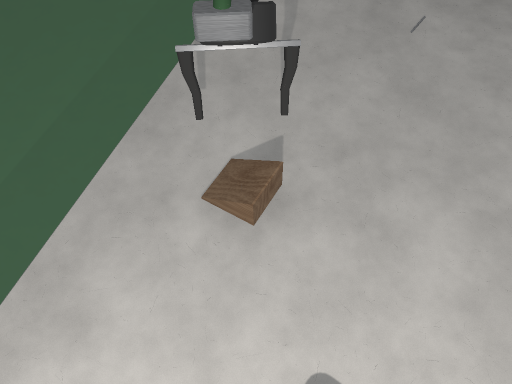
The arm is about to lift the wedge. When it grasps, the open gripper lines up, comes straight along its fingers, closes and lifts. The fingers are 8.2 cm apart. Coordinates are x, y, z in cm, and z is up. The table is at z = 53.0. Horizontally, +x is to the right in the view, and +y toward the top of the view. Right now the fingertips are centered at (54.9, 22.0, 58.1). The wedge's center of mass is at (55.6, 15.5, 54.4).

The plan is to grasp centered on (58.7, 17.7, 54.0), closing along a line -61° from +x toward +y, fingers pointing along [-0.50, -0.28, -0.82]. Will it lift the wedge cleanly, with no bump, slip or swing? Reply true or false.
false
